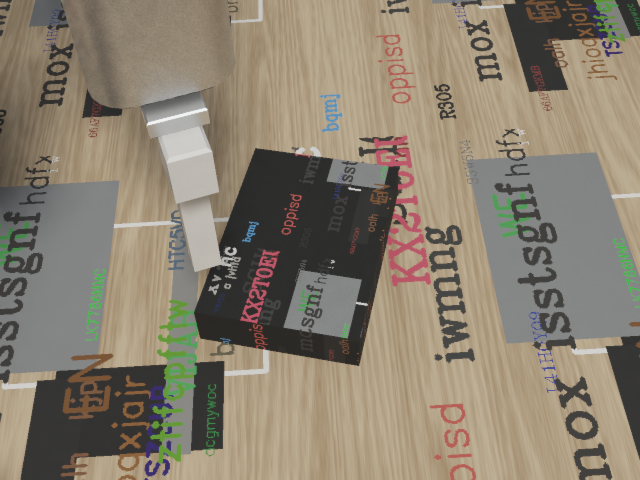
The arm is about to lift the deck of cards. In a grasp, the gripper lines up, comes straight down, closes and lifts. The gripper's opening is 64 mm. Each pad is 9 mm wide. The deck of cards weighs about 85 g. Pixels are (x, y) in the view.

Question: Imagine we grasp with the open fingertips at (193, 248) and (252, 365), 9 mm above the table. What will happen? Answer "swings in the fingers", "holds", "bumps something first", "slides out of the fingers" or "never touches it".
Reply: slides out of the fingers
